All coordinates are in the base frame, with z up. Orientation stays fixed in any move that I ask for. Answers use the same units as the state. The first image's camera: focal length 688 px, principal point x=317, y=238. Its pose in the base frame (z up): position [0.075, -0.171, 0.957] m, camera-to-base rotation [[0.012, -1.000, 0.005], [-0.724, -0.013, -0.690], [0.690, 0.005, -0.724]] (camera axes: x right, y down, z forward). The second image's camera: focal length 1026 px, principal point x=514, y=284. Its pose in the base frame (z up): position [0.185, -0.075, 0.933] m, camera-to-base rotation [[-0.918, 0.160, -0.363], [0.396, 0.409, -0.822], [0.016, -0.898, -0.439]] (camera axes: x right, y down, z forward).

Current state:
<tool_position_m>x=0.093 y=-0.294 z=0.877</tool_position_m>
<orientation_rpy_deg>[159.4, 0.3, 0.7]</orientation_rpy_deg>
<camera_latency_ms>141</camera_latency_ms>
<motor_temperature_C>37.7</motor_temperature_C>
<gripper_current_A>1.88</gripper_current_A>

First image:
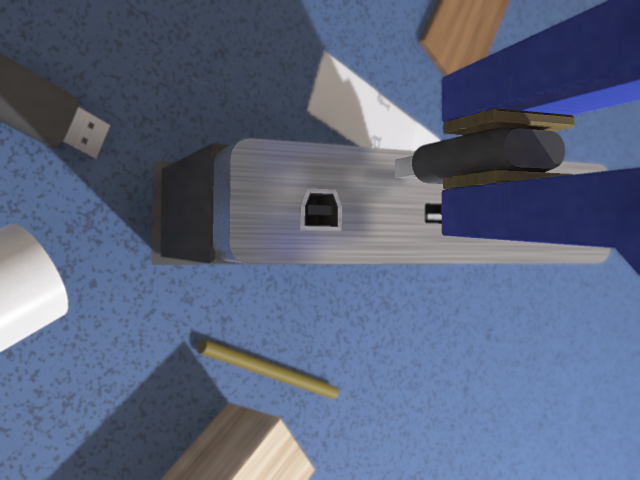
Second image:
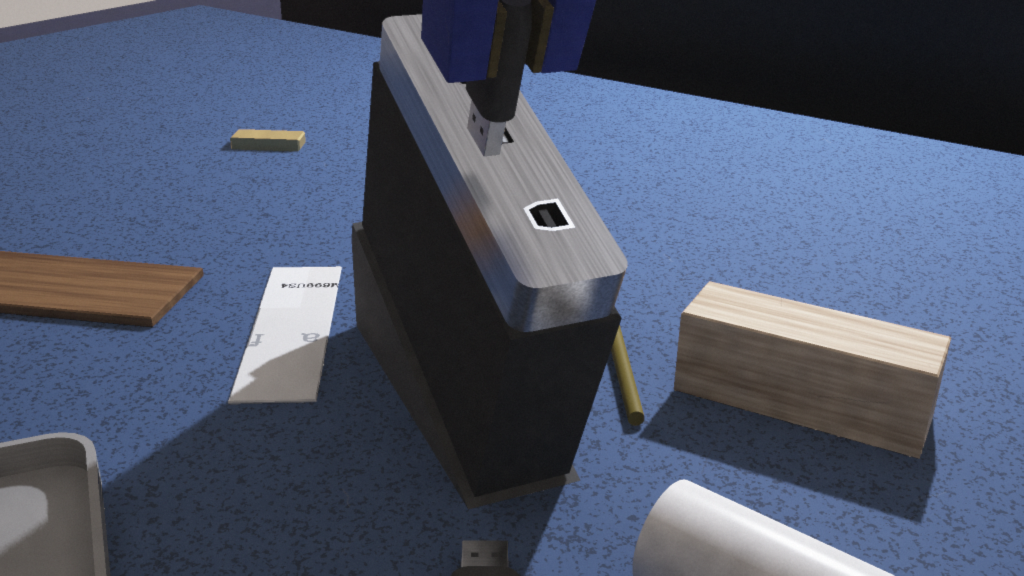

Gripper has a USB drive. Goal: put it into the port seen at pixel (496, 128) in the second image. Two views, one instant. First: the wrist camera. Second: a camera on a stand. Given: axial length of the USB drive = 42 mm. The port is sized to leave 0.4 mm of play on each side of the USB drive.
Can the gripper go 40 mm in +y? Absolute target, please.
x=0.093 y=-0.254 z=0.877
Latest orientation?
[159.4, 0.3, 0.7]
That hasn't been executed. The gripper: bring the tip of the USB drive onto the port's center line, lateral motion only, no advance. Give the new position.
x=0.083 y=-0.307 z=0.882
